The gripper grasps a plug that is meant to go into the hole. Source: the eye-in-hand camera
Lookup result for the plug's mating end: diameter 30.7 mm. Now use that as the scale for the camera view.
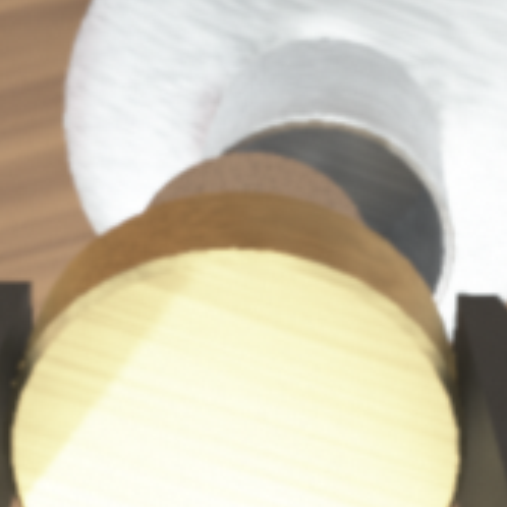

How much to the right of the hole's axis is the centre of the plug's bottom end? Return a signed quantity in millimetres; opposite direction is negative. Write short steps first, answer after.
Leading end at (250, 262), hole at (315, 249)
Gap along the axis ≈ 3.4 mm
Pushed straight in, it lands at (253, 251)
Its miss has a component of 61.7 px left
Scale that way ≈ 8.27 px/mm
Offset = 61.7 / 8.27 = 7.5 mm
Final answer: -7.5
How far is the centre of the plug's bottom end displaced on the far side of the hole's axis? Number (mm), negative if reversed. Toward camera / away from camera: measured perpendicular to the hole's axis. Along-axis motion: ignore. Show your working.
Leading end at (250, 262), hole at (315, 249)
Gap along the axis ≈ 3.4 mm
Pushed straight in, it lands at (253, 251)
Its miss has a component of 11.0 px to the far side
Scale that way ≈ 7.63 px/mm
Offset = 11.0 / 7.63 = 1.4 mm
Final answer: 1.4
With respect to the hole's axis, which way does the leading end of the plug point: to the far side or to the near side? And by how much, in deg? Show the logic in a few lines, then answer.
If it were straight, the plug would be seen about 24° from end-on
It's seen about 29° from end-on
Its rear end leans 29 - 24 = 5° to the far side, so its leading end points to the near side
Final answer: 5 deg to the near side
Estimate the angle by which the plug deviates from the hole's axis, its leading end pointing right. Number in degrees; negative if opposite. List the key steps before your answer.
Leading end at (250, 262)
30 mm back along its center line: (239, 410)
If it were straight, that would be at (224, 388)
The difference has a component of 18.0 px right
At about 10.27 px/mm, that's 18.0 / 10.27 = 1.8 mm
Its rear end leans asin(1.8 / 30) = 3° that way, so its leading end points left
Final answer: -3
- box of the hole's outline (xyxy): [187, 127, 445, 365]
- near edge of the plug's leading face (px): (266, 153)
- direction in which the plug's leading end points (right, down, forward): [-0.01, -0.38, 0.93]
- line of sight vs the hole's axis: 23 deg
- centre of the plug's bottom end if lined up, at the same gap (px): (314, 261)
